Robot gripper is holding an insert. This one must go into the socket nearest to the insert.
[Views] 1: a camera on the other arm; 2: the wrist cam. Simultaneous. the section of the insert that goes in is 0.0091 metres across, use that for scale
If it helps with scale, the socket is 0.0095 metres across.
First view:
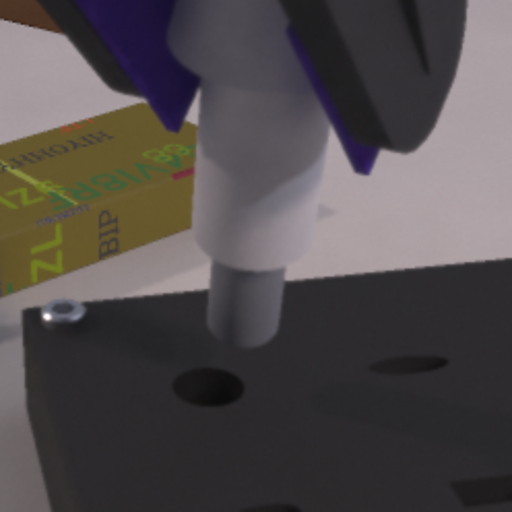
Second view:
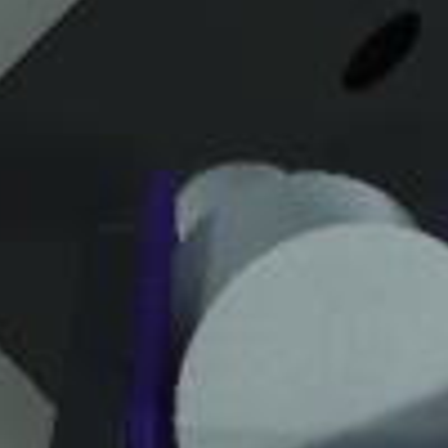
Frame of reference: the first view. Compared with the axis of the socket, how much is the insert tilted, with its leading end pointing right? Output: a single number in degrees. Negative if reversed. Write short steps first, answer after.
Leading end at (242, 323)
30 mm back along its center line: (261, 142)
If it were straight, that would be at (250, 105)
The difference has a component of 11.2 px right
At about 8.73 px/mm, that's 11.2 / 8.73 = 1.3 mm
Its rear end leans asin(1.3 / 30) = 2° that way, so its leading end points left
Answer: -2

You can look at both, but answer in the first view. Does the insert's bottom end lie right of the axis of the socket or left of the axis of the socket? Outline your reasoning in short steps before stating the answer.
Leading end at (242, 323), socket at (208, 386)
Gap along the axis ≈ 9.4 mm
Pushed straight in, it lands at (240, 384)
Its miss has a component of 31.5 px right
Scale that way ≈ 7.65 px/mm
Offset = 31.5 / 7.65 = 4.1 mm
Answer: Right

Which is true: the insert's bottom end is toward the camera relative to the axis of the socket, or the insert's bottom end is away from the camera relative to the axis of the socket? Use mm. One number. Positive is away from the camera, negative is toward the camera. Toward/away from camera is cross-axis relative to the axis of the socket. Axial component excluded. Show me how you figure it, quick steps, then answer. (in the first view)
Leading end at (242, 323), socket at (208, 386)
Gap along the axis ≈ 9.4 mm
Pushed straight in, it lands at (240, 384)
Its miss has a component of 4.3 px away from the camera
Scale that way ≈ 4.14 px/mm
Offset = 4.3 / 4.14 = 1.0 mm
Answer: +1.0

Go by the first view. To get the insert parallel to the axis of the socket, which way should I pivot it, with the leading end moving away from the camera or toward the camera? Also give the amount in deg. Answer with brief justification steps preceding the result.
If it were straight, the insert would be seen about 60° from end-on
It's seen about 43° from end-on
Its rear end leans 60 - 43 = 17° toward the camera, so its leading end points away from the camera
Answer: Toward, 17 deg
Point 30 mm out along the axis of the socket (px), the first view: (213, 179)
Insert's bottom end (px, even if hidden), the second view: (220, 209)
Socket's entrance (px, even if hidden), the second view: (195, 243)
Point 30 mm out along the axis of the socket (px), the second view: (172, 232)
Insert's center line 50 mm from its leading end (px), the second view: (308, 337)
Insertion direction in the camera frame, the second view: [0.00, 0.18, 0.98]
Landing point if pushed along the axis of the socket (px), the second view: (225, 214)
